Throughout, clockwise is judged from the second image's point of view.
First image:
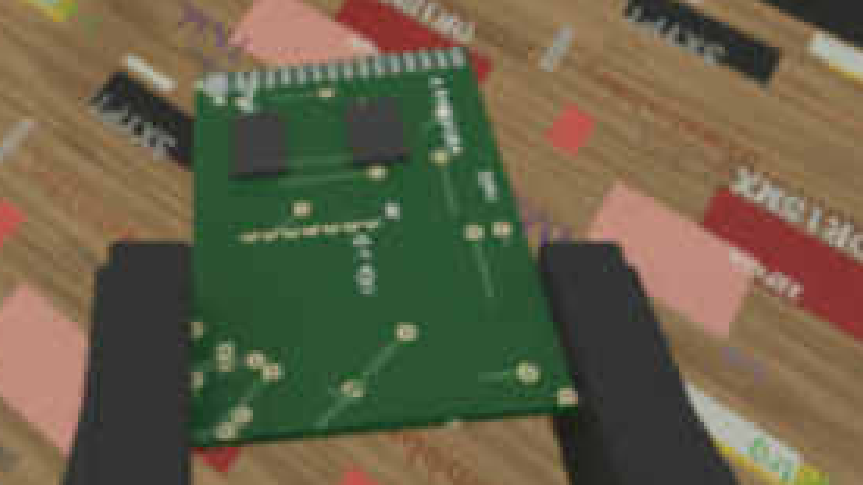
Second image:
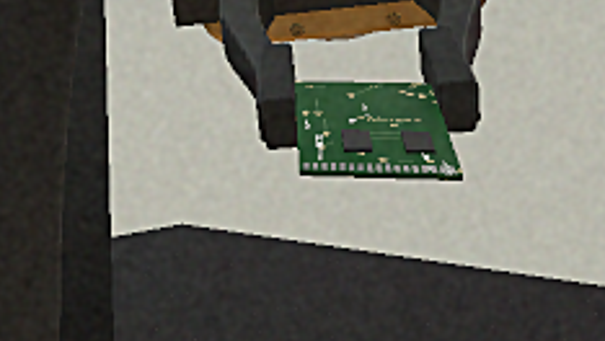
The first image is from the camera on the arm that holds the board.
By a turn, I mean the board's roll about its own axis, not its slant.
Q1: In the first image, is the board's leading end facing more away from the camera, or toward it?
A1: Away
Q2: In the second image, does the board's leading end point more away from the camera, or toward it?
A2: Toward
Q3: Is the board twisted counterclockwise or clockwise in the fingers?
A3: Clockwise
